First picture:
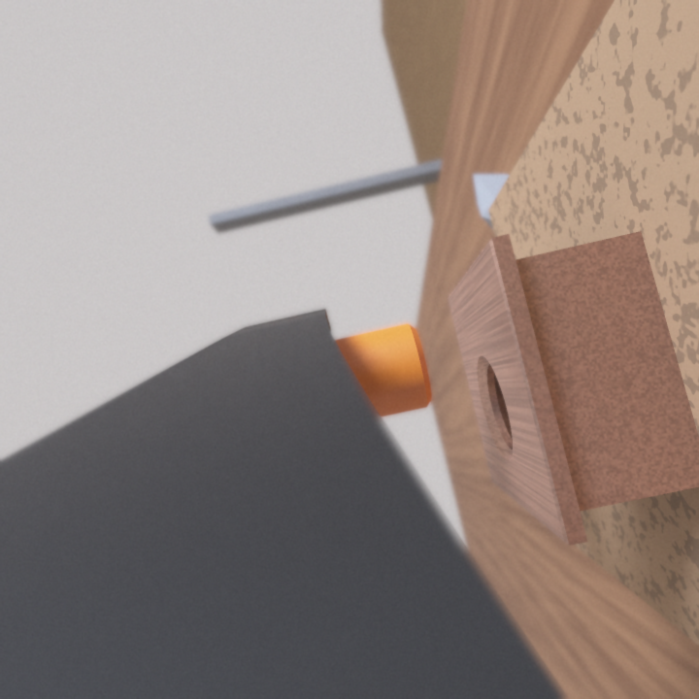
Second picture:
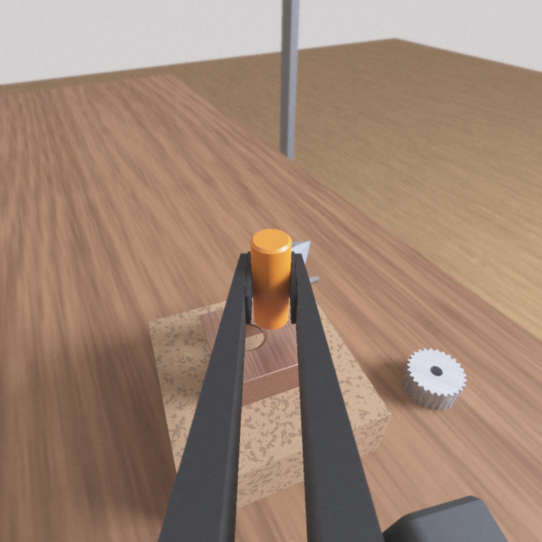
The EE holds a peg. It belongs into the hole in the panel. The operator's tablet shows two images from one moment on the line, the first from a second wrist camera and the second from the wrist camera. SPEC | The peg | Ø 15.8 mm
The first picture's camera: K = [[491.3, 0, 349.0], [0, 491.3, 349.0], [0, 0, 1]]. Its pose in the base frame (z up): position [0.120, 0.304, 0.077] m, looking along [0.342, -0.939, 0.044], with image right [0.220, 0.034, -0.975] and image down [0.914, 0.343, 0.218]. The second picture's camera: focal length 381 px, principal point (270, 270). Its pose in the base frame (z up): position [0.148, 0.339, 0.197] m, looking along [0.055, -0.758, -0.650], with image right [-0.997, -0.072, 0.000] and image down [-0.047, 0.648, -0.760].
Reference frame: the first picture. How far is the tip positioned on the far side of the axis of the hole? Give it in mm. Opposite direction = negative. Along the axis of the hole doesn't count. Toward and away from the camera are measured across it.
-4

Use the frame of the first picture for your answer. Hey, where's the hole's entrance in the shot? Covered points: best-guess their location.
(493, 407)

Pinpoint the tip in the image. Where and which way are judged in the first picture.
(422, 363)

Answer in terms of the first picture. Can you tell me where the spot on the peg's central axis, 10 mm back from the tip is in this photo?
(369, 375)

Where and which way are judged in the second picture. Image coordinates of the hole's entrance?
(246, 334)

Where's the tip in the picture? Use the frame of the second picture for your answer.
(271, 318)

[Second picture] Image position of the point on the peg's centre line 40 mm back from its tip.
(271, 247)

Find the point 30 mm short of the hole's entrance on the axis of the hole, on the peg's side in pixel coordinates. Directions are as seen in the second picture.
(243, 288)

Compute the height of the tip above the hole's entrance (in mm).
11 mm

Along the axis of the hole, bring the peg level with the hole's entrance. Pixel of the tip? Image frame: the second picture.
(271, 334)

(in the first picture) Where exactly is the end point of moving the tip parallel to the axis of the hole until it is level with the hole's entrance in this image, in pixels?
(484, 350)
